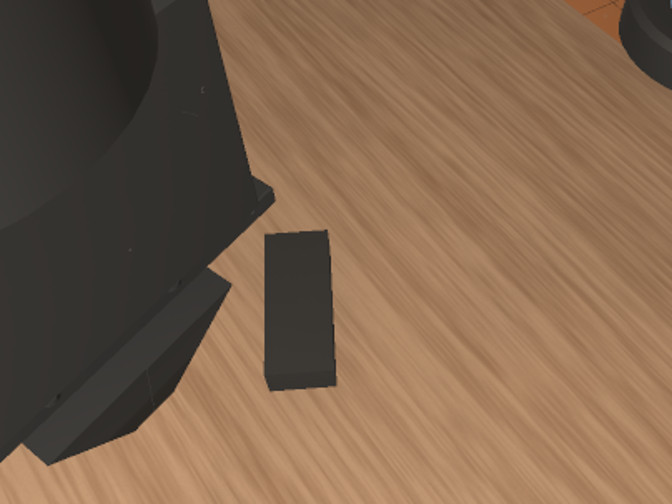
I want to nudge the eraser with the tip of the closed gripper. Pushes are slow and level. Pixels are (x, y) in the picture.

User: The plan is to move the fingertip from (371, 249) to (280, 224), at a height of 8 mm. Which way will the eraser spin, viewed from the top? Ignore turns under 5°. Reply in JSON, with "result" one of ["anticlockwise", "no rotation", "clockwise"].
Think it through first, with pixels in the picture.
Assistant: In the picture, it goes mostly left.
The center of mass is at (299, 307).
The push's line passes above the center of mass.
Pushing left, above the center of mass, turns it counterclockwise.
Answer: {"result": "anticlockwise"}
